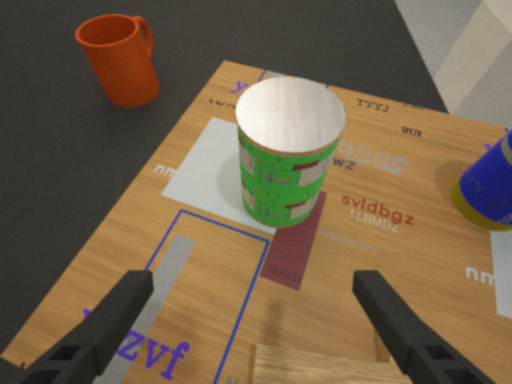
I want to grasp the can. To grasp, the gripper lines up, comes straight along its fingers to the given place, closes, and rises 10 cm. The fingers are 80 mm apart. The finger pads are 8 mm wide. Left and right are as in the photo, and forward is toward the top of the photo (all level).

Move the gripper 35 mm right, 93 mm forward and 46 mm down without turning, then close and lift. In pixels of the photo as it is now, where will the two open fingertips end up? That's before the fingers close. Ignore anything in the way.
[247, 166] and [357, 167]

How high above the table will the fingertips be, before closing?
80 mm

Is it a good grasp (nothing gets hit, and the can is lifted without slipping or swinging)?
No

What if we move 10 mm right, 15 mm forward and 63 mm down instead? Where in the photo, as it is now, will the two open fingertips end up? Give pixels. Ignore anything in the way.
[205, 283] and [333, 283]

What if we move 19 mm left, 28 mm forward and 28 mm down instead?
[145, 241] and [292, 241]

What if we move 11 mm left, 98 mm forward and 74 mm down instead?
[192, 183] and [289, 183]

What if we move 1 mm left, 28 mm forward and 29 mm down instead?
[177, 242] and [323, 242]

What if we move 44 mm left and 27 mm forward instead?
[68, 220] and [244, 220]

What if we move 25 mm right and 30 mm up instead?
[206, 255] and [463, 256]

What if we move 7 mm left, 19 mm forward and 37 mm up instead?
[107, 192] and [354, 193]

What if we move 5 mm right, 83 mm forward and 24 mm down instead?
[198, 158] and [323, 158]
